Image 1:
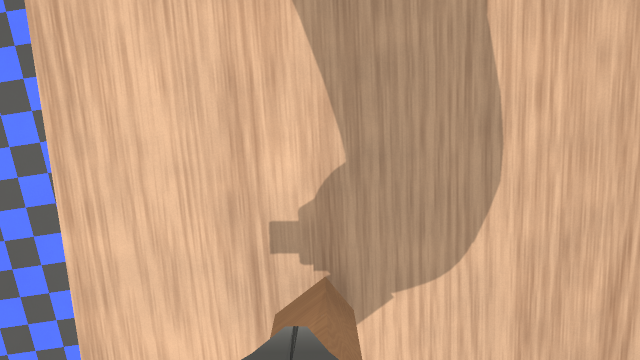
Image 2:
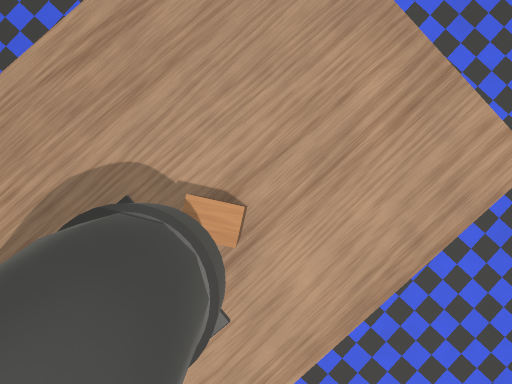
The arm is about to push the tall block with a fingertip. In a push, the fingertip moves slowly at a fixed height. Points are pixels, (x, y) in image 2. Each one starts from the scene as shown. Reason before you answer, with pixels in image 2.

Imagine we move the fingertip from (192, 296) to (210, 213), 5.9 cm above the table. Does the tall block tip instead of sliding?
Center of mass: (216, 218)
The push is 5.9 cm up, and the edge of the base is 1.3 cm past the center of mass.
Tipping takes table friction over about 0.2, and most tables have more.
Answer: Yes

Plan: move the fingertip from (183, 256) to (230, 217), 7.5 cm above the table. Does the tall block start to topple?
Center of mass: (216, 218)
The push is 7.5 cm up, and the edge of the base is 1.5 cm past the center of mass.
Tipping takes table friction over about 0.2, and most tables have more.
Answer: Yes
